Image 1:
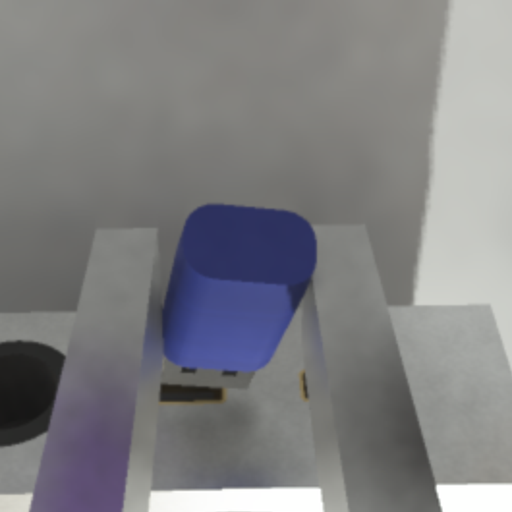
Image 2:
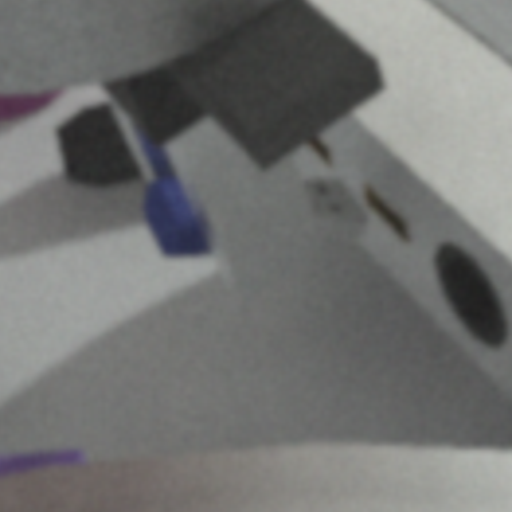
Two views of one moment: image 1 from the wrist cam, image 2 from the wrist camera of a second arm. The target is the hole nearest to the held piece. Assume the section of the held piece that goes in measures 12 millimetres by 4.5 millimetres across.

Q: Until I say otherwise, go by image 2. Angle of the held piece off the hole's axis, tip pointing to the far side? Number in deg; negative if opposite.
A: +11
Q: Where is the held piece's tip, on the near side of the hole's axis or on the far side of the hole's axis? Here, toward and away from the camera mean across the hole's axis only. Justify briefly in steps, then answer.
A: Image 2: tip at [352, 207], hole at [386, 213]
Image 1: tip at [203, 371], hole at [178, 387]
Let g be the gap along the axis, d the offset away from image 2's camera, and s the offset downward in image 2
s ≈ -3.6 mm
In image 2 it looks 4.8 mm out along the axis: 0.92 g + 0.39 d = 4.8
In image 1 it looks 3.6 mm across the axis (right is positive): 0.7 d - 0.72 s = 3.6
Solving: g = 4.6 mm, d = 1.4 mm
So: Far side
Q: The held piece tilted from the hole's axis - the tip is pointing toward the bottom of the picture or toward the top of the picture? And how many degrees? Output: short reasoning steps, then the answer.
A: Tip at [352, 207]
30 mm back along its center line: [196, 215]
If it were straight, that would be at [205, 286]
The difference has a component of 65.5 px toward the top of the picture
At about 6.06 px/mm, that's 65.5 / 6.06 = 10.8 mm
Its back end leans asin(10.8 / 30) = 21° that way, so its tip points toward the bottom of the picture
So: 21° down
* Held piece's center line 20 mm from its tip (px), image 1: [226, 309]
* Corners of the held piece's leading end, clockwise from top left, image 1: [160, 352], [248, 358], [247, 390], [158, 384]
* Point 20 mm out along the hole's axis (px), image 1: [171, 280]
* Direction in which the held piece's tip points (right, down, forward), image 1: [-0.16, 0.50, 0.85]
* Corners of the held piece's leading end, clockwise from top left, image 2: [341, 176], [371, 218], [363, 239], [334, 197]
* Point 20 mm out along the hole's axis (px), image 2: [291, 264]
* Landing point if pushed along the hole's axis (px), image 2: [373, 196]
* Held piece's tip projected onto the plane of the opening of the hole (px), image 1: [204, 394]
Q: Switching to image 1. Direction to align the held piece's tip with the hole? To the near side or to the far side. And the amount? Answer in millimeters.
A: 1.4 mm to the far side
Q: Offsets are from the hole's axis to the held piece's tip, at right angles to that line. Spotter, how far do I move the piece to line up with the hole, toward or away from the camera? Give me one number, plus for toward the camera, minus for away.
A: -1.4 mm
